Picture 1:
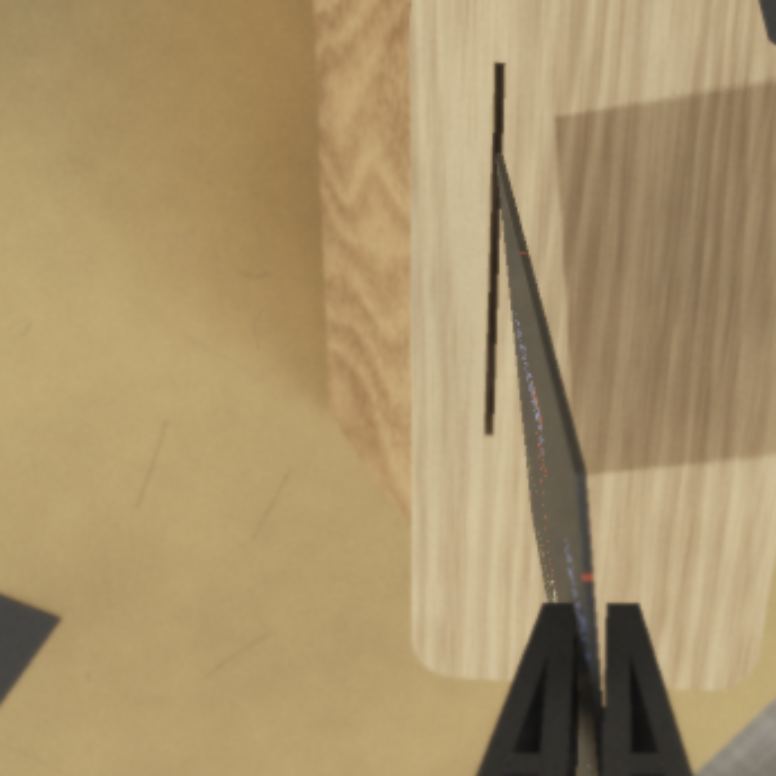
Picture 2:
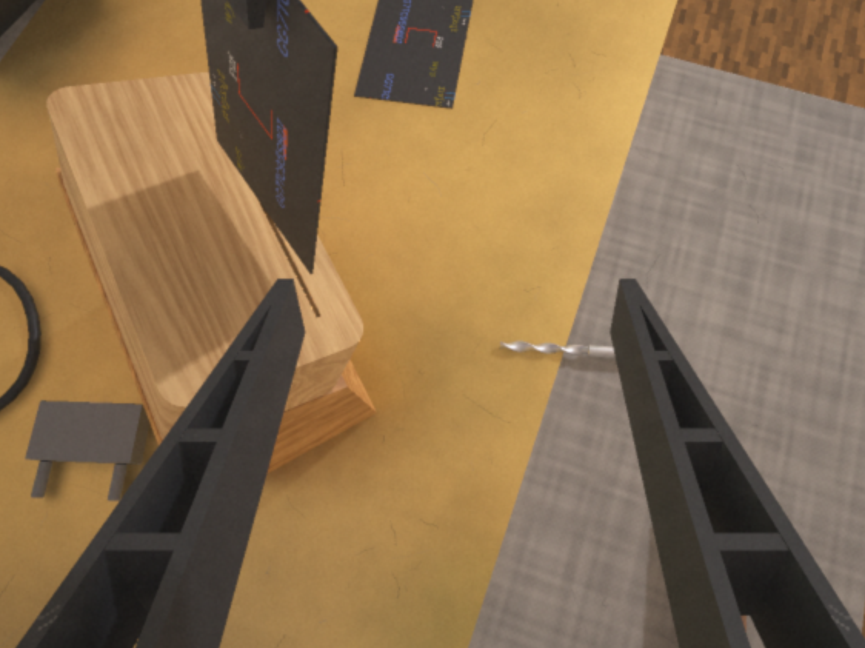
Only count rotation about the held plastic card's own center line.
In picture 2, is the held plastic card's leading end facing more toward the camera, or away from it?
away
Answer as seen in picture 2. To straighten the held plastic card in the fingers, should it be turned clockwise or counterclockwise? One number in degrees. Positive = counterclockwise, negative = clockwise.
-3
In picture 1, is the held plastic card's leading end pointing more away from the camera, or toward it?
away
